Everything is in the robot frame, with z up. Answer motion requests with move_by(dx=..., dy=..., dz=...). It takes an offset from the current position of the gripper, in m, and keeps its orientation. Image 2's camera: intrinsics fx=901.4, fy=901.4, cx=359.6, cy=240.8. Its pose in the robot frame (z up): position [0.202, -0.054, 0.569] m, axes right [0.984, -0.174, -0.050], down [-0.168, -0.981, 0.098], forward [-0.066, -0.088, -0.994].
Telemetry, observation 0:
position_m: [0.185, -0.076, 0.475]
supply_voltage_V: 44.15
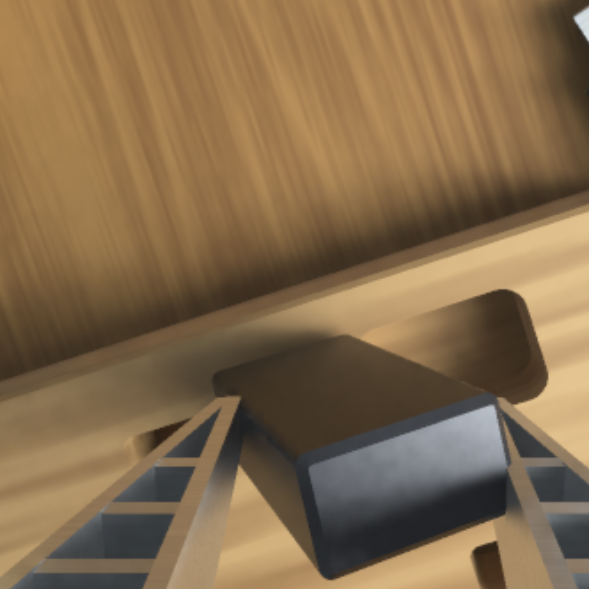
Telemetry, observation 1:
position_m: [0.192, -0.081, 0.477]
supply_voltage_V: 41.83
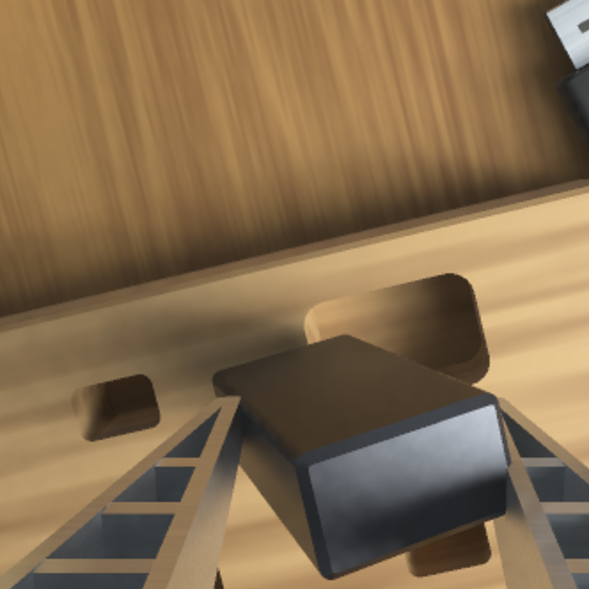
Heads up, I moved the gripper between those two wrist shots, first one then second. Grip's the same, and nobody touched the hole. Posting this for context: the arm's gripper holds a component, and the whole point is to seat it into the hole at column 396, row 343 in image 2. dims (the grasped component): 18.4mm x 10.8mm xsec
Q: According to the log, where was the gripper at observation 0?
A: [0.185, -0.076, 0.475]
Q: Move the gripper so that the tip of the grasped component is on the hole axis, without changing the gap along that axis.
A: move_by(dx=0.014, dy=0.003, dz=0.000)
